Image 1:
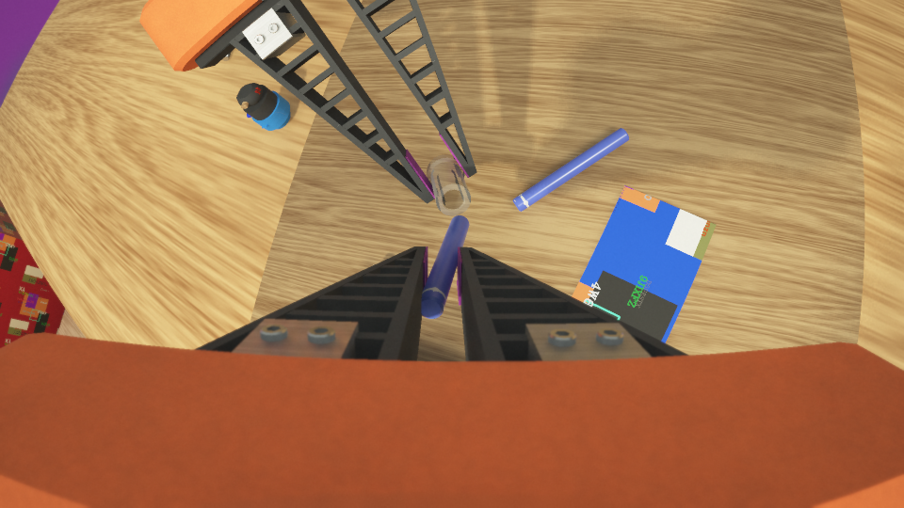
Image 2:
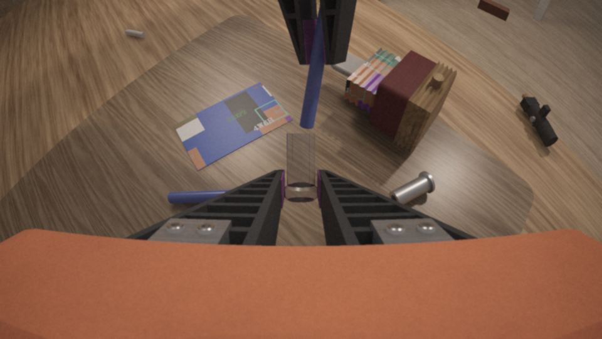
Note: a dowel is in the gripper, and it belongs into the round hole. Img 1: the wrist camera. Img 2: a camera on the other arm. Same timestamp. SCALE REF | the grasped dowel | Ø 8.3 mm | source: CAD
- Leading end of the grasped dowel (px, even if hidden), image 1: (460, 223)
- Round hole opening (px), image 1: (453, 200)
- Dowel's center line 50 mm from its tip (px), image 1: (442, 273)
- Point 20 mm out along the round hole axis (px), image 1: (459, 220)
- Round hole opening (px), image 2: (300, 133)
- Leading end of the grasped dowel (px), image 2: (306, 127)
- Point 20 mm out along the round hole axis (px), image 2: (300, 96)
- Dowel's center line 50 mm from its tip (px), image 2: (321, 41)
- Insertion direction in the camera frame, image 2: [0.00, 0.99, 0.11]
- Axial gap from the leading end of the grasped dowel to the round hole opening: 3.4 mm
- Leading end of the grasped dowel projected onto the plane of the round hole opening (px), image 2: (306, 133)
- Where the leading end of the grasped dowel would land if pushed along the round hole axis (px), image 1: (459, 220)

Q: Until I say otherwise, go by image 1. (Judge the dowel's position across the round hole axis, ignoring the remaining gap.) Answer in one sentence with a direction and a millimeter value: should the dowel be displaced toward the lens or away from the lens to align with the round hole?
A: It should be displaced 10.3 mm toward the lens.

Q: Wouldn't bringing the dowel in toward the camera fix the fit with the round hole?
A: Yes

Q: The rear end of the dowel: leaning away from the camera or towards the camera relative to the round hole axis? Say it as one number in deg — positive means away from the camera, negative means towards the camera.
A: -10

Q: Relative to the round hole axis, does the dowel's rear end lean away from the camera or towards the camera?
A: Towards

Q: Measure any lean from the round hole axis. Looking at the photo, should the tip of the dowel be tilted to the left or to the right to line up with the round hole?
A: To the left.
